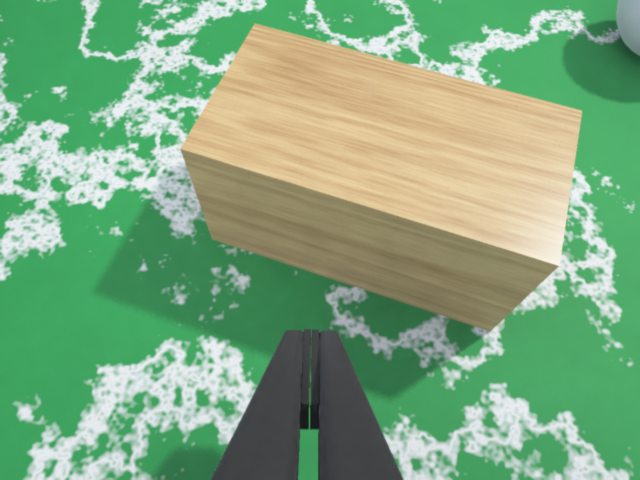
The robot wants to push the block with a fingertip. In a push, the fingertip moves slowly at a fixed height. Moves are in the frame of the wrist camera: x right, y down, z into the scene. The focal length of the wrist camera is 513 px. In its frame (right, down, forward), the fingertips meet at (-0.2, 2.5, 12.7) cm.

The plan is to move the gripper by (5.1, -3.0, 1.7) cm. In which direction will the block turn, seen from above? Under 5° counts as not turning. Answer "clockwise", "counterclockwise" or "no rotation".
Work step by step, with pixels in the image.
The push goes from (311, 340) to (493, 223).
In the image, it goes mostly right.
The center of mass is at (376, 182). Projected to the push's height, it's at (384, 144).
The push's line passes below the center of mass.
Pushing right, below the center of mass, turns it counterclockwise.
Answer: counterclockwise
